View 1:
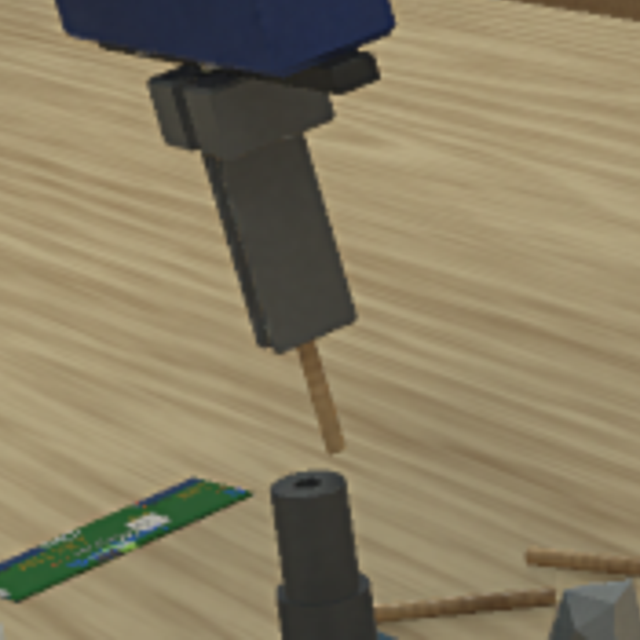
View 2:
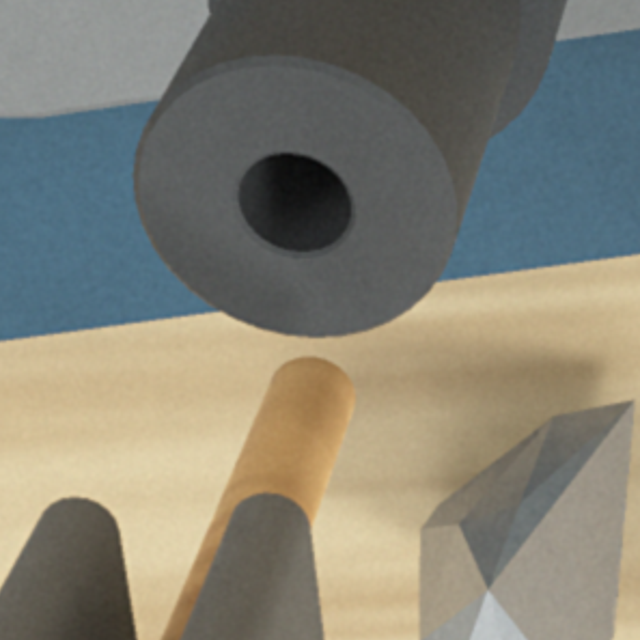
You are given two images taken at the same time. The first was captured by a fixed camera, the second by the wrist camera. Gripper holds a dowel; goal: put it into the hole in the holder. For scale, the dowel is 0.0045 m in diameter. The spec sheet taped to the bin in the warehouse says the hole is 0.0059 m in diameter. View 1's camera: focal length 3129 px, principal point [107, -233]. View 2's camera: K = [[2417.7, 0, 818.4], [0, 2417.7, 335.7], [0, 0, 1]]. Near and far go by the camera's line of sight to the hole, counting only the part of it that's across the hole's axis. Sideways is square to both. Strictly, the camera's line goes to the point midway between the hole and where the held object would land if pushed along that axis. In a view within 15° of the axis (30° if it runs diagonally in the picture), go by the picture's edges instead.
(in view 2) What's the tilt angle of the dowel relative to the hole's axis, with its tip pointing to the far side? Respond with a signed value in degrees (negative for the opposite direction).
8
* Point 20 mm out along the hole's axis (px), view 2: [194, 427]
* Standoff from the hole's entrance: 5 mm
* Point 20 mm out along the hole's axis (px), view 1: [294, 394]
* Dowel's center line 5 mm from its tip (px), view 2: [294, 440]
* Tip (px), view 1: [336, 450]
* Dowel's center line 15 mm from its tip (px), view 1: [317, 385]
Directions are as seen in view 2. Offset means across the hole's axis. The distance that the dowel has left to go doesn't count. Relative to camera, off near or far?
Far
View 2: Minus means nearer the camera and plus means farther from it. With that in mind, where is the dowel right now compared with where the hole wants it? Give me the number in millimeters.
+7 mm
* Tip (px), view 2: [312, 395]
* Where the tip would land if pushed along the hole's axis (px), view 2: [332, 342]
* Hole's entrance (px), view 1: [307, 483]
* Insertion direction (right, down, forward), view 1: [0.15, 0.98, 0.11]
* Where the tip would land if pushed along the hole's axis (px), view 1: [339, 472]
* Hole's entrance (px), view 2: [293, 205]
